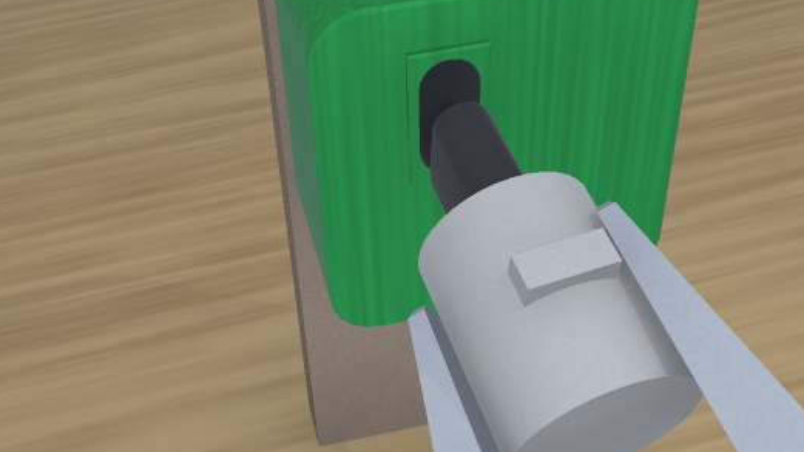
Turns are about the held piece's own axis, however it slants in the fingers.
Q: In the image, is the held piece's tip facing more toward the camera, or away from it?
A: Away
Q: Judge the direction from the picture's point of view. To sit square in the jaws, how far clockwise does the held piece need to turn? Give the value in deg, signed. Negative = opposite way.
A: -27
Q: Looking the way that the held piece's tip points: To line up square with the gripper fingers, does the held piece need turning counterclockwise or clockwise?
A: Counterclockwise
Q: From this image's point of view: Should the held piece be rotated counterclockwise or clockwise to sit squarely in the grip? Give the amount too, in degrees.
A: Counterclockwise, 27°
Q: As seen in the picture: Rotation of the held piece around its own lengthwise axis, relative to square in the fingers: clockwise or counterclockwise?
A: Clockwise
